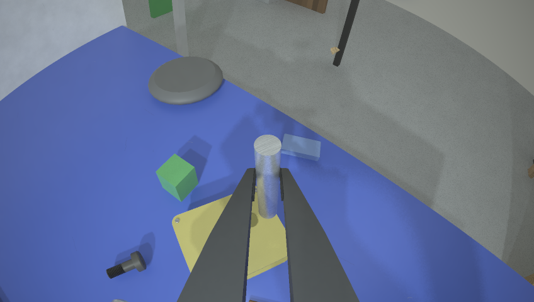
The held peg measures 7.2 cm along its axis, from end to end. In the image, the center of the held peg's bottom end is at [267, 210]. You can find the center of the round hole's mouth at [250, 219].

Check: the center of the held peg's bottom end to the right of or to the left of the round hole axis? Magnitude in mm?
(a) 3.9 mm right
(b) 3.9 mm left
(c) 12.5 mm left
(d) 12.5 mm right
d

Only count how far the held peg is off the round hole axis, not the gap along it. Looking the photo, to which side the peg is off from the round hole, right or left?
Right

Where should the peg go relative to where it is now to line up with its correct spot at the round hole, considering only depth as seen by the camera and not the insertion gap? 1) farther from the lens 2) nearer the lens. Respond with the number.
1

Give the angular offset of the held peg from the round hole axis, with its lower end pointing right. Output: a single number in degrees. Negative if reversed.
6

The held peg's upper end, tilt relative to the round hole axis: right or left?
left

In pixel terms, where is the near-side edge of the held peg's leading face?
[266, 218]

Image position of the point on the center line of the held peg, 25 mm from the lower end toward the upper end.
[267, 193]

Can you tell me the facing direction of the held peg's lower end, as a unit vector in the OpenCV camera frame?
[0.00, 0.62, 0.78]

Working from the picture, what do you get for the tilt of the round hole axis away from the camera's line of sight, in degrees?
23

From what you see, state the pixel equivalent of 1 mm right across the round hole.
1.1

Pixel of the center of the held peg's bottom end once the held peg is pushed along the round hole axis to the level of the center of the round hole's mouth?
[262, 231]

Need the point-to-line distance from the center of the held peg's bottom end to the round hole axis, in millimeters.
15.5
